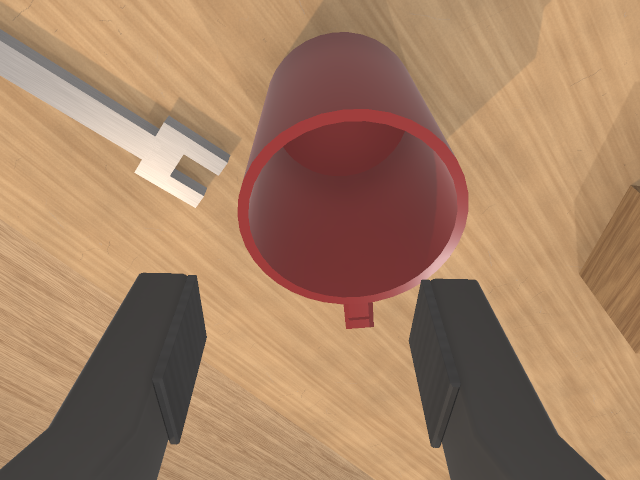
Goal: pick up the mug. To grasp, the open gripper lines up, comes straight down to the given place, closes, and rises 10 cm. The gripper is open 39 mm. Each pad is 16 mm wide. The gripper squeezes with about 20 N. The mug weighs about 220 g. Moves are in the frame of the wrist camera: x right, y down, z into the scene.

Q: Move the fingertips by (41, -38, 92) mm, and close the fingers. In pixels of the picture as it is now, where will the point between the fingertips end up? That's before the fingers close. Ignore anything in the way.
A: (420, 175)

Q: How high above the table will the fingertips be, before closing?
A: 64 mm

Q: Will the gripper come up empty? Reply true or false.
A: false
